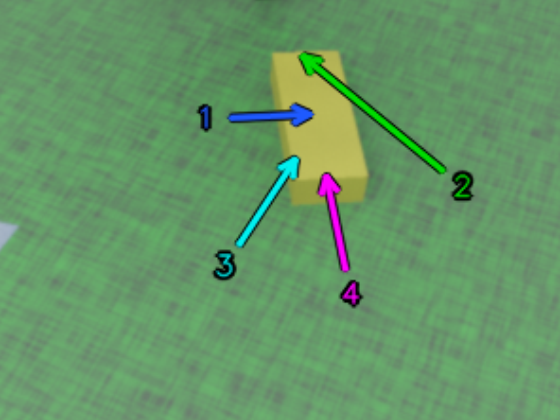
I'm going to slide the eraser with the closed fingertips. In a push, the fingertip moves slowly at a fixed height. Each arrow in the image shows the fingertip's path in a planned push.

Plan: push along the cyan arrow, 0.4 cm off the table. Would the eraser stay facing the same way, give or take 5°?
No.
